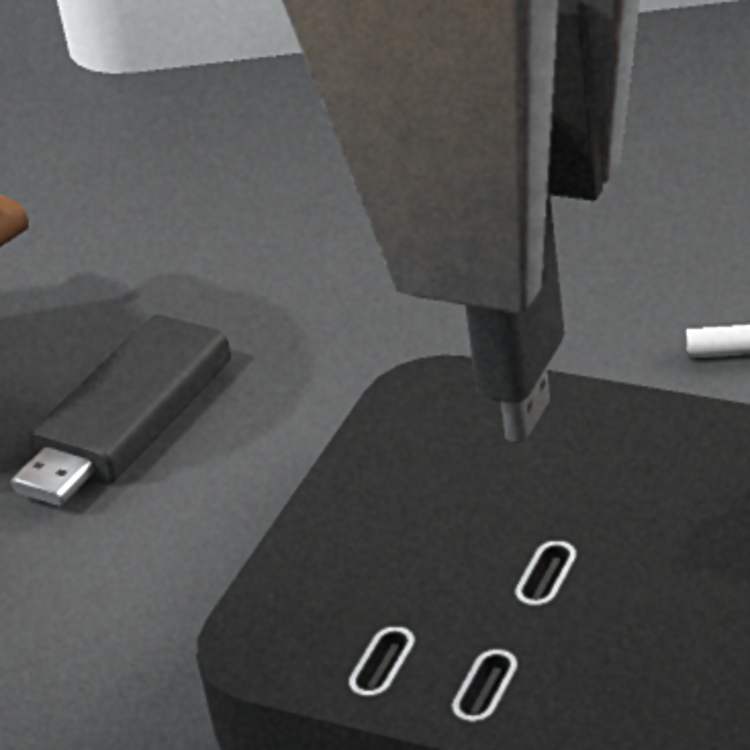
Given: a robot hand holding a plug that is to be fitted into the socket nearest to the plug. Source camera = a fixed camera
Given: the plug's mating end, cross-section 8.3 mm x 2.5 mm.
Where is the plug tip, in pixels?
[527, 418]
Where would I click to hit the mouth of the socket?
[546, 572]
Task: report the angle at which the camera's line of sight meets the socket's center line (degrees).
48°
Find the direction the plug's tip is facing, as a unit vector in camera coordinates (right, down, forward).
[0.13, 0.83, 0.54]
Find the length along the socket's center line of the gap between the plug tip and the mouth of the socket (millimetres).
21.3 mm
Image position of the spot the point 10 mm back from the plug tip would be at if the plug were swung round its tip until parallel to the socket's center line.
[518, 341]
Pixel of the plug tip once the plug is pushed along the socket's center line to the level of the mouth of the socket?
[546, 572]
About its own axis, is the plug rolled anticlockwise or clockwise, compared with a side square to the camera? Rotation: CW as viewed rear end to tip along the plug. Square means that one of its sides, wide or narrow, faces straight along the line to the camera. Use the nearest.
clockwise
